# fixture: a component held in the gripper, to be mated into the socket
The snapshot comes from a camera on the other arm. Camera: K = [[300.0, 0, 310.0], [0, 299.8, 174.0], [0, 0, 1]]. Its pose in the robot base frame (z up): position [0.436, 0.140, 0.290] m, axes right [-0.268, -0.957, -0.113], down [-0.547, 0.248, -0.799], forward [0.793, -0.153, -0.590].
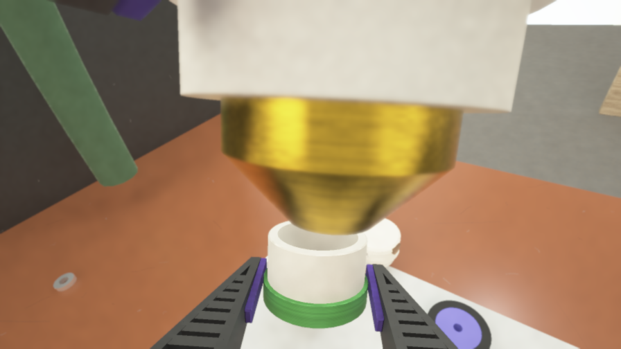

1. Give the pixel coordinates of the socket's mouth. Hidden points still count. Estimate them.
(317, 233)
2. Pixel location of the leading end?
(330, 217)
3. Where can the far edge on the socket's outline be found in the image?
(318, 221)
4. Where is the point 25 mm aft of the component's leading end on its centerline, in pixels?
(343, 33)
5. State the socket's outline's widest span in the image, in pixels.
81 px
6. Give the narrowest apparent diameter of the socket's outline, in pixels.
29 px
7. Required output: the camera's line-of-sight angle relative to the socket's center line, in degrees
69.4°
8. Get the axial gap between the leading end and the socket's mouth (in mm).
27.7 mm
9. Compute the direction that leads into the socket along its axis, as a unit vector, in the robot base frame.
[-0.40, 0.26, -0.88]
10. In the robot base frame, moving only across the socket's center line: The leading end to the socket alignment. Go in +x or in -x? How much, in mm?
+x, 57.9 mm
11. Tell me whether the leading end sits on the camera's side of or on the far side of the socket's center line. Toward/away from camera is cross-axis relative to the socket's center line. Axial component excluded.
camera's side
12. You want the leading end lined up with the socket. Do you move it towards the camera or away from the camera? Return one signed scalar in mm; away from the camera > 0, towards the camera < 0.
+66.7
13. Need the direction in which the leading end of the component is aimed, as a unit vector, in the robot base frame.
[-0.36, 0.26, -0.89]
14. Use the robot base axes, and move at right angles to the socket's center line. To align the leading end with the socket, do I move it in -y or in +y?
-y
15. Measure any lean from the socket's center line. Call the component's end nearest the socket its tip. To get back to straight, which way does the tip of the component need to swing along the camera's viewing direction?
Toward the camera
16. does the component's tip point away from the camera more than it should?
yes
